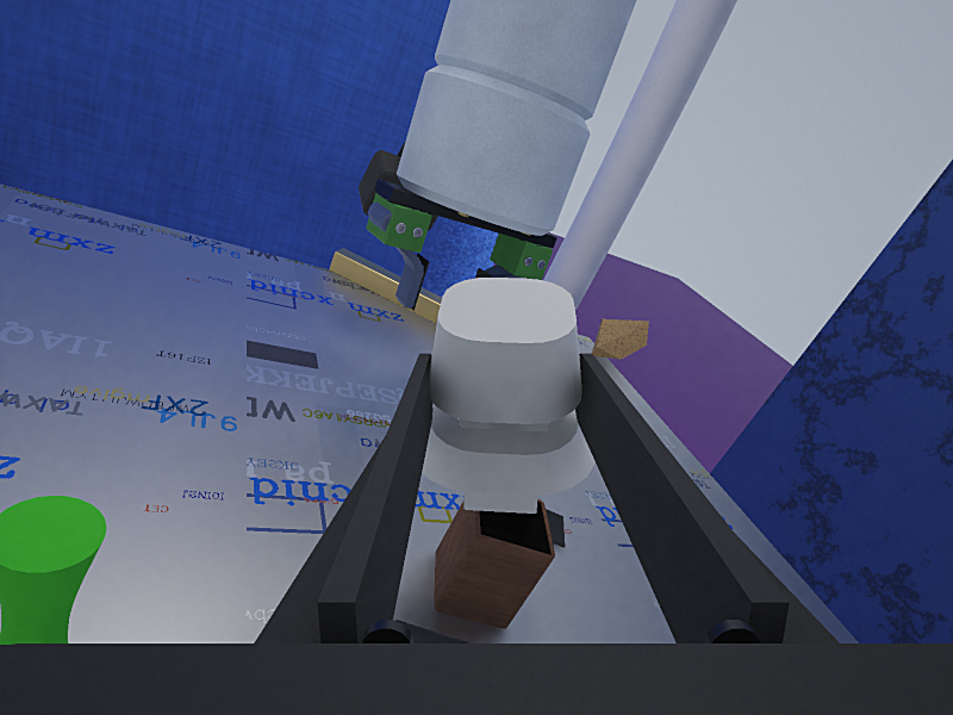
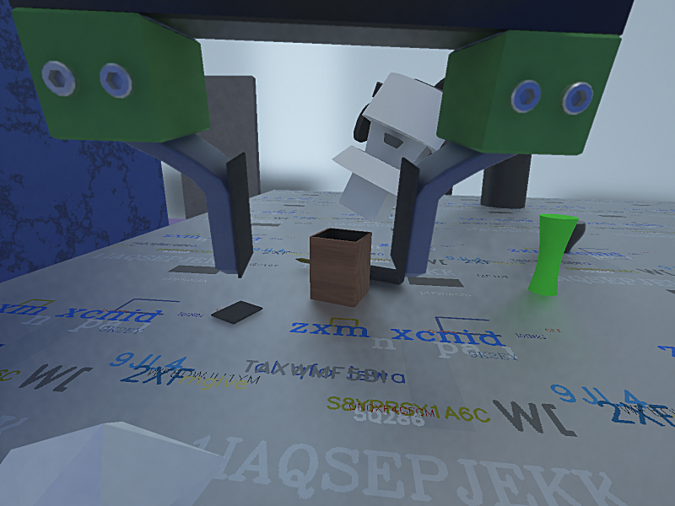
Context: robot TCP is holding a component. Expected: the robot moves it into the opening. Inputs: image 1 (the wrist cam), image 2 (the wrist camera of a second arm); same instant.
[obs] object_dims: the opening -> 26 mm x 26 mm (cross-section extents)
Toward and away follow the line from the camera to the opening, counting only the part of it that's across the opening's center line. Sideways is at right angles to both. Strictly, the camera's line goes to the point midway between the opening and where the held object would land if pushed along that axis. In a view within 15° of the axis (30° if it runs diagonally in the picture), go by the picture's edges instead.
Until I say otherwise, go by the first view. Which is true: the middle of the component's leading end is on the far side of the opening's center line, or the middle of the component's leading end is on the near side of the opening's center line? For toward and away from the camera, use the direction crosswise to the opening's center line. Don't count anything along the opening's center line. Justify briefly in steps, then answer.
The first view: tip at (501, 486), opening at (513, 517)
The second view: tip at (362, 212), opening at (341, 234)
Let g be the gap along the axis, d the offset away from the first view's camera, and s the offset to the right in the first view
s ≈ -8.6 mm
In the first view it looks 6.2 mm out along the axis: 0.81 g + 0.59 d + 0.01 s = 6.2
In the second view it looks 12.8 mm out along the axis: 0.97 g - 0.16 d + 0.16 s = 12.8
Solving: g = 13.3 mm, d = -7.7 mm
Answer: near side

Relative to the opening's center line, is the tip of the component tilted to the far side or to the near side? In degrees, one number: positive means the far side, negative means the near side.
16

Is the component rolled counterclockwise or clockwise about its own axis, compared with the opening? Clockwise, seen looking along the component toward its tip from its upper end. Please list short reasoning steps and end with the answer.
Across its tip, its midline runs from (468, 484) to (534, 488)
Matched to the opening, that would run from (468, 487) to (533, 486)
So it's rolled about 5° clockwise
Answer: clockwise

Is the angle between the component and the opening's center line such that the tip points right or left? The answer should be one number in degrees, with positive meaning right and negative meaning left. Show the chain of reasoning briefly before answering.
Tip at (501, 486)
50 mm back along its center line: (505, 361)
If it were straight, that would be at (572, 364)
The difference has a component of 56.2 px left
At about 3.45 px/mm, that's 56.2 / 3.45 = 16.3 mm
Its upper end leans asin(16.3 / 50) = 19° that way, so its tip points right
Answer: 19

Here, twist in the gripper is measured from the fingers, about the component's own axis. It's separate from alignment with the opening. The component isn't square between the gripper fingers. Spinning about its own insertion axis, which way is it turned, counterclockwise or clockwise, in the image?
clockwise

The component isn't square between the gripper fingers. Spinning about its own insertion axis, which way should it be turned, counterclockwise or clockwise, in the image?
counterclockwise
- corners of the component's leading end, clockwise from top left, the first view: (471, 462), (533, 465), (534, 513), (466, 509)
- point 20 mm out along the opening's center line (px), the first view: (538, 475)
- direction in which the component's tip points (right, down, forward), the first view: [0.00, 0.83, 0.55]
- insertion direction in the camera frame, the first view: [-0.40, 0.82, 0.41]
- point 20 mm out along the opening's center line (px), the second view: (342, 199)
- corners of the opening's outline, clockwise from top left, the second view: (312, 236), (330, 228), (369, 232), (355, 241)
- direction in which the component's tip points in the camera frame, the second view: [-0.43, 0.84, 0.32]
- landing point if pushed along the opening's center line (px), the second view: (361, 235)
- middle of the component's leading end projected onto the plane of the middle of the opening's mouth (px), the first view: (485, 514)

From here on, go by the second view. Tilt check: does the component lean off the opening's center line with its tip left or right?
left

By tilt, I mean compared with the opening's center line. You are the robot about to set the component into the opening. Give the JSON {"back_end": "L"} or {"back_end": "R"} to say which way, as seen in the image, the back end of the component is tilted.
{"back_end": "R"}
